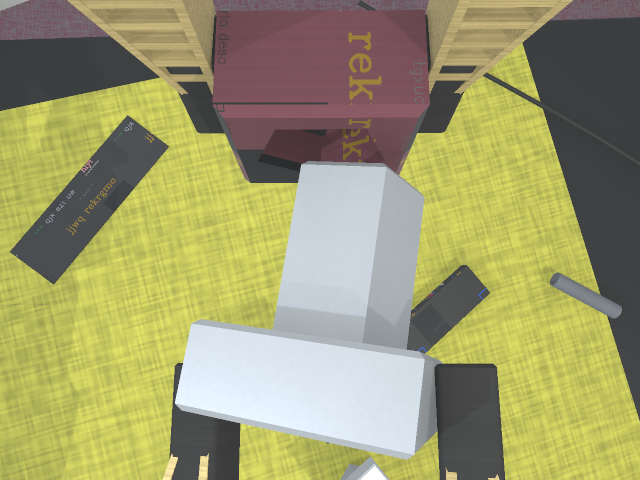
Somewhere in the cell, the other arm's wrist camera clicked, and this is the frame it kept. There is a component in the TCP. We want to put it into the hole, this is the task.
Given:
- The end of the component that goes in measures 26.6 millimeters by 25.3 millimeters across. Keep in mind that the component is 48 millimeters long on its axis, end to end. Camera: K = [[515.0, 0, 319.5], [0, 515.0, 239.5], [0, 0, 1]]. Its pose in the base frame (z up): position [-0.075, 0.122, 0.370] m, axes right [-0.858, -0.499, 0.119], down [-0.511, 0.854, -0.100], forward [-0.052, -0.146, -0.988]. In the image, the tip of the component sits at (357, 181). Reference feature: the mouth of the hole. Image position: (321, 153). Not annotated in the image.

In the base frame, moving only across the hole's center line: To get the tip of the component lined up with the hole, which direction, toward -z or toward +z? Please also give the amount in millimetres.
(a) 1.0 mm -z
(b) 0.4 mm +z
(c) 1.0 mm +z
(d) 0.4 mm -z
a
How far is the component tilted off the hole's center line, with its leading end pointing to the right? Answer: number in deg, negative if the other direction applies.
9
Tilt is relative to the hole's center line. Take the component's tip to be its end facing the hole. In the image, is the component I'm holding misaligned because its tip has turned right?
Yes
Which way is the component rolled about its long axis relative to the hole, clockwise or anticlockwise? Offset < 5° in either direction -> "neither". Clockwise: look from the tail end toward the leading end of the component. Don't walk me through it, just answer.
Anticlockwise
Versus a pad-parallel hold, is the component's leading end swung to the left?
No
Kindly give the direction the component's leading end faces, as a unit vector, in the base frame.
[0.35, -0.93, -0.10]
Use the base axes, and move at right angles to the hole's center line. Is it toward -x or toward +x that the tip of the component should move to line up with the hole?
+x
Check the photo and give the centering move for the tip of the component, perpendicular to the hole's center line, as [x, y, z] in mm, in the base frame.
[6.4, 3.8, -1.0]
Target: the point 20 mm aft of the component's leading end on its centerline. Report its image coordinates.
(343, 276)
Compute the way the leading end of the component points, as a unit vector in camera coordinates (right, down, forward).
[0.15, -0.96, 0.21]
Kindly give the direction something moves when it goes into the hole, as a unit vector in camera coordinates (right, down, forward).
[0.00, -0.98, 0.22]
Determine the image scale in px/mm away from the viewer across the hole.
1.8
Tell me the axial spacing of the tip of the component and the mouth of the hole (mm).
6.2
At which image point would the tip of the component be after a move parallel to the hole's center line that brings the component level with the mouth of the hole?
(357, 153)
